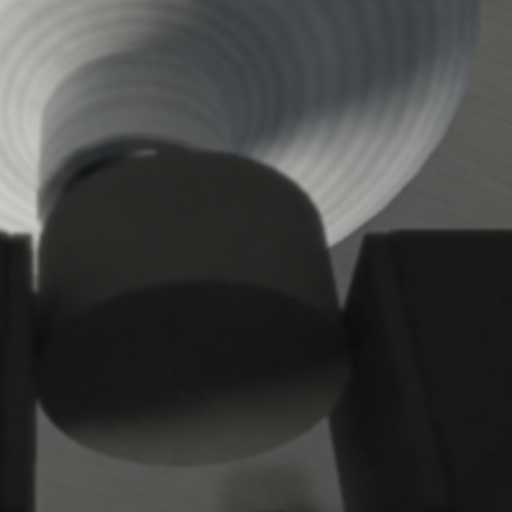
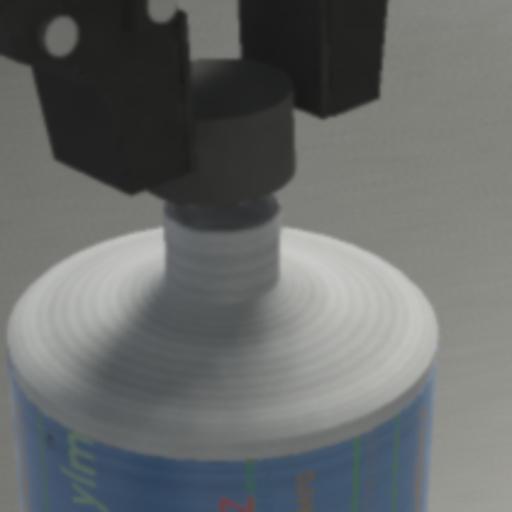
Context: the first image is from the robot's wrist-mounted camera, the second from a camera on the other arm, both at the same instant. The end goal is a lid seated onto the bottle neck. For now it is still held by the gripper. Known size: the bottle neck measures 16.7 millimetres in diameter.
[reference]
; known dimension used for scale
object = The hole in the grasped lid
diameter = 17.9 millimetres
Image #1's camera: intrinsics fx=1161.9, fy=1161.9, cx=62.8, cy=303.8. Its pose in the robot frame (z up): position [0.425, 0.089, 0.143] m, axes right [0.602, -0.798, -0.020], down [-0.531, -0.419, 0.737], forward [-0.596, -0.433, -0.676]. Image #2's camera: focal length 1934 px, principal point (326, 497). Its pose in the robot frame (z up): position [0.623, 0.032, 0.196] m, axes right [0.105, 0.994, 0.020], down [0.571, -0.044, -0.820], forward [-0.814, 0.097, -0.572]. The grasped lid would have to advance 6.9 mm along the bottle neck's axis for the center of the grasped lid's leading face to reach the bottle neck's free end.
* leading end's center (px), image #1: (179, 253)
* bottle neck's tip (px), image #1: (137, 214)
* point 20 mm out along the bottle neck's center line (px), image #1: (143, 407)
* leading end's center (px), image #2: (216, 173)
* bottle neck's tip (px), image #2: (222, 205)
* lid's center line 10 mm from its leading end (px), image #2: (212, 104)
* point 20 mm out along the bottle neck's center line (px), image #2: (220, 72)
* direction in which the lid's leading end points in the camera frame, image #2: [0.03, 0.83, 0.56]
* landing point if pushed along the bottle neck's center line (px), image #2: (216, 218)
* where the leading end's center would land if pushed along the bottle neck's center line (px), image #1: (175, 193)
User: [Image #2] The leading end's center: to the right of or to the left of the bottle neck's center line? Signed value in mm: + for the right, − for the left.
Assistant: -1
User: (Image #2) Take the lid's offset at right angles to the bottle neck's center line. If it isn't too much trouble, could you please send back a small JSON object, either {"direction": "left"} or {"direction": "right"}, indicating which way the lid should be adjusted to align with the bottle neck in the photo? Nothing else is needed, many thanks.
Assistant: {"direction": "right"}
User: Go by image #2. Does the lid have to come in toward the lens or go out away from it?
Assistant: out
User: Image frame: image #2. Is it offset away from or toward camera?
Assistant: Toward
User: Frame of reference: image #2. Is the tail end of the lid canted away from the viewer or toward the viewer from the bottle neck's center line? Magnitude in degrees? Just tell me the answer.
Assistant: away, 1 deg
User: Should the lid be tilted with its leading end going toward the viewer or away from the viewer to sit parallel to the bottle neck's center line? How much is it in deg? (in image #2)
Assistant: away, 1 deg
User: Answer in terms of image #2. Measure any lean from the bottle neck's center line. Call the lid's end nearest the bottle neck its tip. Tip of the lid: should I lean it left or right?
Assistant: Left.
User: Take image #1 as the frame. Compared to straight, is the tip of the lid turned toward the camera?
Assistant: Yes
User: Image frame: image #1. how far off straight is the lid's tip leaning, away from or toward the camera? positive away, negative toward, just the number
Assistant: -3°
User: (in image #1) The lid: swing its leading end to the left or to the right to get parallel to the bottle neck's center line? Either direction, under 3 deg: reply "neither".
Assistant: neither
